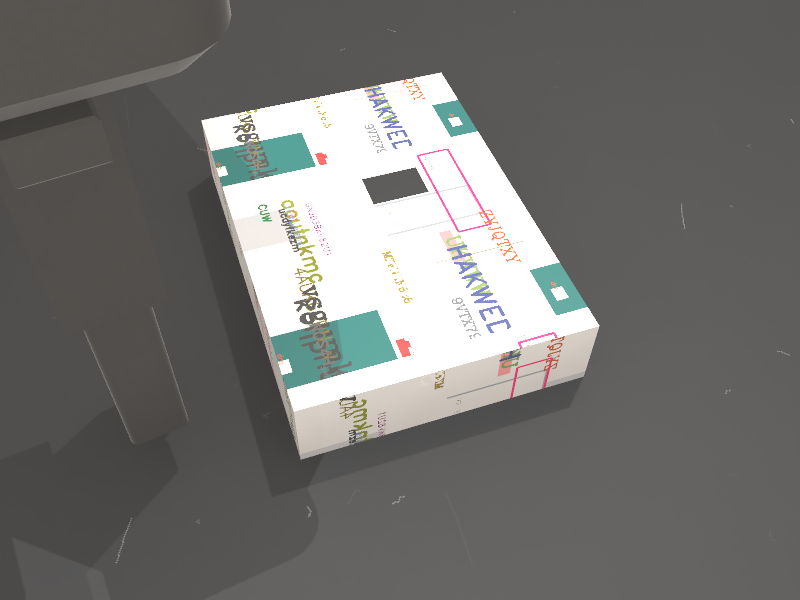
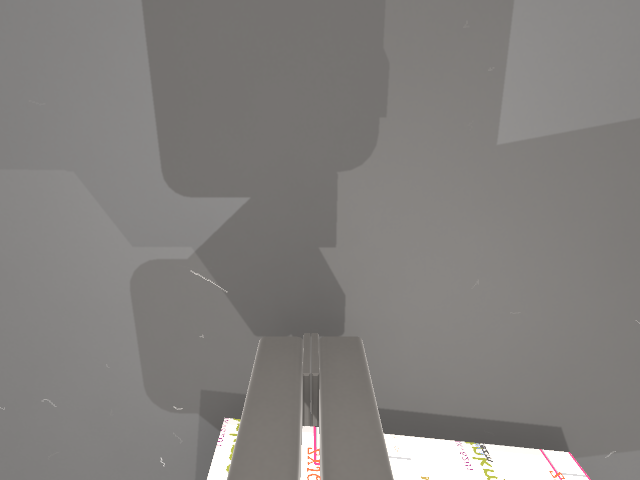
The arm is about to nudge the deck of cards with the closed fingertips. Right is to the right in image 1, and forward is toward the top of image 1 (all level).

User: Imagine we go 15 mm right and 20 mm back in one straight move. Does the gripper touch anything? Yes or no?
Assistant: No
